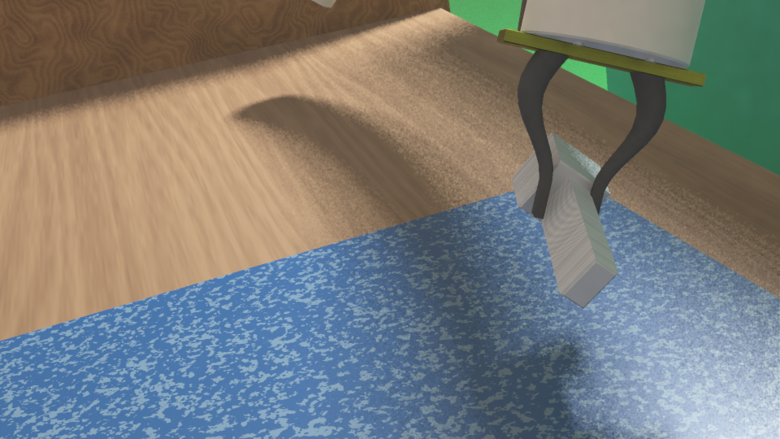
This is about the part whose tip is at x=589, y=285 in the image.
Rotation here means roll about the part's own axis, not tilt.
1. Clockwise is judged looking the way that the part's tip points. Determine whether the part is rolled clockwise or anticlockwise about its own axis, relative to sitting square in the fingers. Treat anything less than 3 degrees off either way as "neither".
Anticlockwise
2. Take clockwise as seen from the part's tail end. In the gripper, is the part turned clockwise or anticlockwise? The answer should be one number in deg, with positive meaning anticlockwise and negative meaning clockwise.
22
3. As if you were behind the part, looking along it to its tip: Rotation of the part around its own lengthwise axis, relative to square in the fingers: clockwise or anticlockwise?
Anticlockwise
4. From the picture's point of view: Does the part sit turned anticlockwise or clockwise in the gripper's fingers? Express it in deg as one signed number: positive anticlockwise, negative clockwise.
-22
